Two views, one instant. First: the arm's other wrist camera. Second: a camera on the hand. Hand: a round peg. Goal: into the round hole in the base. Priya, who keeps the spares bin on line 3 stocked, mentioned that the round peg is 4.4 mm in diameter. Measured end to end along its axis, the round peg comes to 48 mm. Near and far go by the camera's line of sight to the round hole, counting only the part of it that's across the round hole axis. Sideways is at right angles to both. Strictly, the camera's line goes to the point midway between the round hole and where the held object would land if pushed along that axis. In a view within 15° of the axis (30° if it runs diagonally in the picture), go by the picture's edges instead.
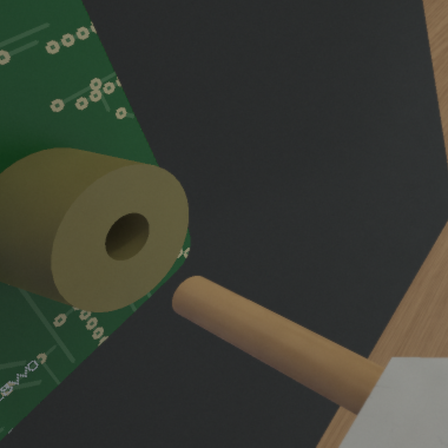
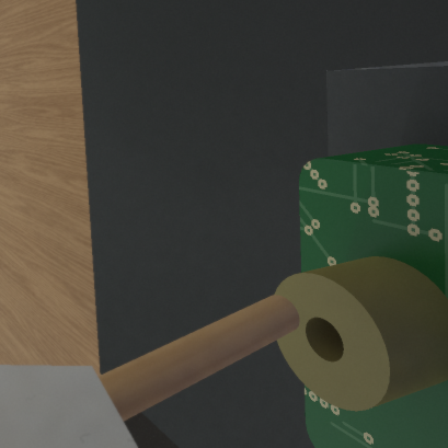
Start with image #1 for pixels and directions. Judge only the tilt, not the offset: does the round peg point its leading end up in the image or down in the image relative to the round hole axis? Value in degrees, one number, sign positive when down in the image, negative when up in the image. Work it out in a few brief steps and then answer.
Leading end at [190, 295]
20 mm back along its center line: [317, 362]
If it were straight, that would be at [340, 340]
The difference has a component of 26.2 px down in the image
At about 11.27 px/mm, that's 26.2 / 11.27 = 2.3 mm
Its back end leans asin(2.3 / 20) = 7° that way, so its leading end points up in the image
=> -7
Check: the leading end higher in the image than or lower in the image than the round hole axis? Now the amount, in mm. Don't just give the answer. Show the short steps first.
Leading end at [190, 295], round hole at [128, 236]
Gap along the axis ≈ 8.1 mm
Pushed straight in, it lands at [138, 279]
Its miss has a component of 38.8 px down in the image
Scale that way ≈ 9.57 px/mm
Offset = 38.8 / 9.57 = 4.1 mm
=> lower, 4.1 mm
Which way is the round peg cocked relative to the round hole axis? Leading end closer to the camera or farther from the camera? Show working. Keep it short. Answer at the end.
Leading end at [190, 295]
20 mm back along its center line: [317, 362]
If it were straight, that would be at [340, 340]
The difference has a component of 12.5 px closer to the camera
At about 4.93 px/mm, that's 12.5 / 4.93 = 2.5 mm
Its back end leans asin(2.5 / 20) = 7° that way, so its leading end points farther from the camera
=> farther
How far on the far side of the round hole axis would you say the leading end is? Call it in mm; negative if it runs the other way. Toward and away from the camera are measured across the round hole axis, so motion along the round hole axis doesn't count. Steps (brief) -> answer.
Image #1: leading end at [190, 295], round hole at [128, 236]
Image #2: leading end at [282, 313], round hole at [323, 339]
Let g be the gap along the axis, d the offset away from image #1's camera, and s the offset downward in image #1
s ≈ 4.0 mm
In image #1 it looks 8.5 mm out along the axis: 0.67 g + 0.74 d - 0.03 s = 8.5
In image #2 it looks -3.9 mm across the axis (down is positive): -1.0 d + 0.07 s = -3.9
Solving: g = 8.2 mm, d = 4.2 mm
=> 4.2
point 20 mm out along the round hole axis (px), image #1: [269, 275]
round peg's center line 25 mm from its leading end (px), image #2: [125, 391]
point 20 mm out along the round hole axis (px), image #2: [196, 376]
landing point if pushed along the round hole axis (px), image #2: [331, 300]
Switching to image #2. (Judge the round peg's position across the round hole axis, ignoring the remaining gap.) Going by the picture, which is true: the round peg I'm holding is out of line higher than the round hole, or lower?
higher
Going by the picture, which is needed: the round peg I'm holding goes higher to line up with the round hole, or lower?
lower
